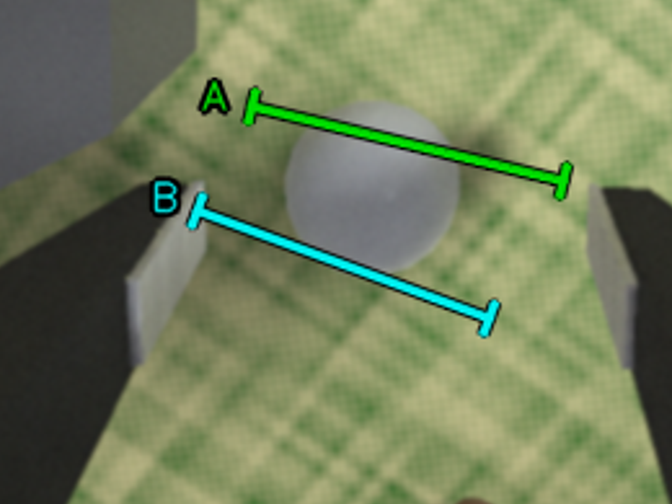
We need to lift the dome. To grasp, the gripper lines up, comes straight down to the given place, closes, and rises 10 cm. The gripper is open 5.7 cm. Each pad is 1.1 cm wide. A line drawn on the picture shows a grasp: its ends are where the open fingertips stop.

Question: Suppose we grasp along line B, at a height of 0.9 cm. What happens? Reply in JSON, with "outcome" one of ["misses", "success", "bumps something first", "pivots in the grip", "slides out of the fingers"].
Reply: {"outcome": "slides out of the fingers"}
